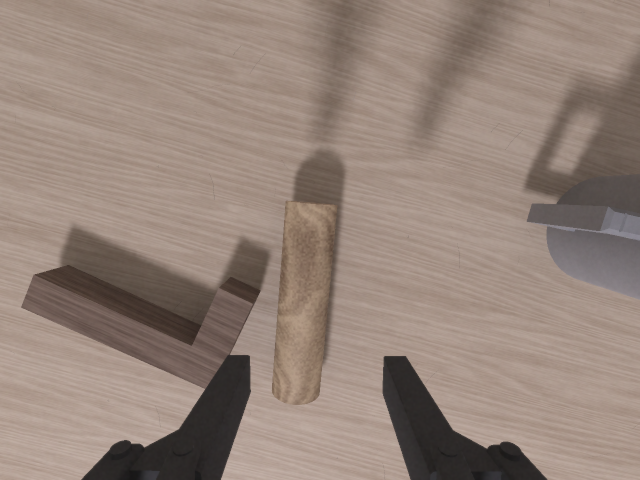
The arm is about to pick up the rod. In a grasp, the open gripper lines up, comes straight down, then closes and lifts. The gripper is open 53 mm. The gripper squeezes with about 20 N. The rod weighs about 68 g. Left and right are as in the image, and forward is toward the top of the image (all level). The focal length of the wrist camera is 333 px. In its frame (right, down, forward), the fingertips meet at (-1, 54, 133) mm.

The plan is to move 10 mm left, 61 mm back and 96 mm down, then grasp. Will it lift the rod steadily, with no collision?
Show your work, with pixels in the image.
Open fingertips: (266, 382) and (341, 382)
Their height above the table: 11 mm
Way in: clear.
The fingers overlap it by 22 mm from their tips.
Width at the pads: 33 mm
Once gripped, the pads press on it head-on.
Weight: about 68 g
Center of mass: (303, 300), 62 mm horizontally from the middle of where it's gripped
The pads can hold that.
Answer: Yes

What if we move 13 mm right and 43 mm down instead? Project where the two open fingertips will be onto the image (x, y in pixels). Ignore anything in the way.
(290, 329) and (390, 330)

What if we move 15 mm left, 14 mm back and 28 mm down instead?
(232, 370) and (340, 371)
